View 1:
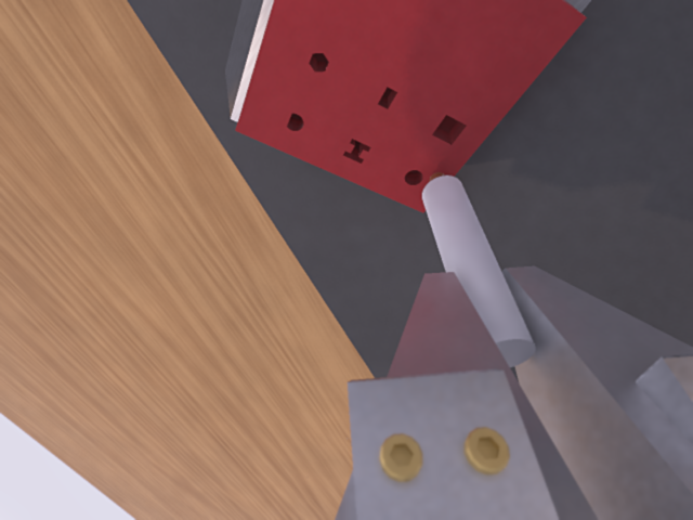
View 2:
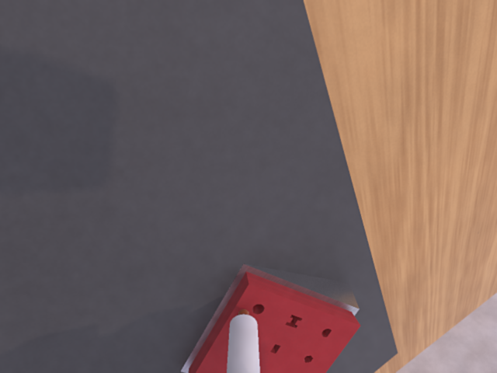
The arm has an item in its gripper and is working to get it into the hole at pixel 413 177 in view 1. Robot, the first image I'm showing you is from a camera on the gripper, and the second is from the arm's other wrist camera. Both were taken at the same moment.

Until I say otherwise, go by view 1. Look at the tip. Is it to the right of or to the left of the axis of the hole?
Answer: Right

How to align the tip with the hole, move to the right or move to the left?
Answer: Left
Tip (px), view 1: (437, 179)
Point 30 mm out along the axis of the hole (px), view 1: (422, 265)
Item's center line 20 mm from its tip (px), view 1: (458, 233)
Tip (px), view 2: (243, 313)
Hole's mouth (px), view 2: (258, 309)
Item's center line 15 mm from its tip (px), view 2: (243, 348)
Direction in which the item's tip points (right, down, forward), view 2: [-0.01, -0.31, 0.95]
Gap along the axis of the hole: 1 mm
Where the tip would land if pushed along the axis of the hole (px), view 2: (243, 311)
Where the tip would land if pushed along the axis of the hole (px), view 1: (436, 176)
